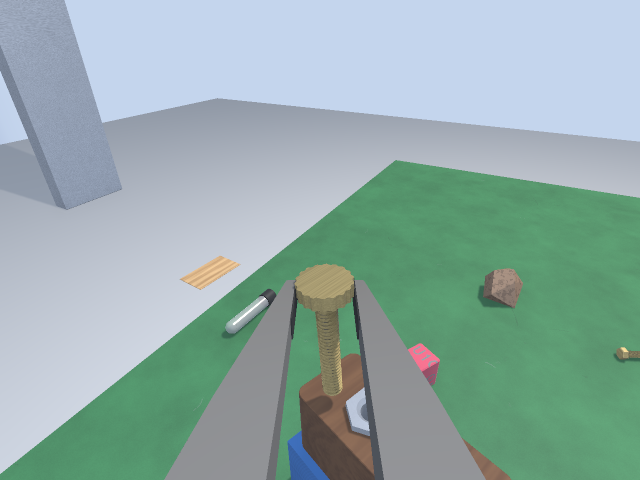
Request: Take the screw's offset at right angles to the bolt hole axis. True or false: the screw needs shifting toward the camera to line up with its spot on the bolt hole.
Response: True

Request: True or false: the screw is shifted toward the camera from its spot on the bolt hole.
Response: False

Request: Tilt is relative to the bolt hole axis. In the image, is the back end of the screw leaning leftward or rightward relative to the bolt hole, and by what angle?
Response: Leftward, 3°

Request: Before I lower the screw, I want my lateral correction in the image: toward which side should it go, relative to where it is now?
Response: The right.

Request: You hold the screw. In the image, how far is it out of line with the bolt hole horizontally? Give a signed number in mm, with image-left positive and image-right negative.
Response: +19.5 mm

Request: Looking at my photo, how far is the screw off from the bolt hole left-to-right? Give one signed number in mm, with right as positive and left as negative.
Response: -19.5 mm
